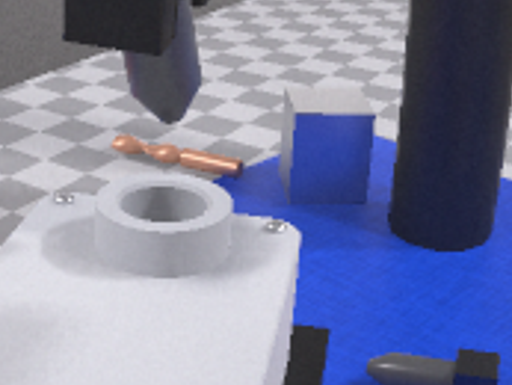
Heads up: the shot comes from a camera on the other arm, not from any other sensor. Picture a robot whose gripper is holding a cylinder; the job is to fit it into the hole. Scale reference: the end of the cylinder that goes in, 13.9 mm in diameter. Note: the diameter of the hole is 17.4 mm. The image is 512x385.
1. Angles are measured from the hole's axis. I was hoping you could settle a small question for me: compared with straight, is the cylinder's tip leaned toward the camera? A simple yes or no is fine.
No
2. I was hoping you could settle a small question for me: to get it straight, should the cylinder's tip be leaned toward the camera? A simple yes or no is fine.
Yes
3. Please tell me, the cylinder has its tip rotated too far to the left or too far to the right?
Too far to the right.
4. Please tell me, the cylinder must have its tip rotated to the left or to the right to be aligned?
To the left.
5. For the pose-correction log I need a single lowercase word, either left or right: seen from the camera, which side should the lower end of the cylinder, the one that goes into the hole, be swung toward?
left
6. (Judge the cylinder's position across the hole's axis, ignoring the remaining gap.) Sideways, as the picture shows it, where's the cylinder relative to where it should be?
Too far right
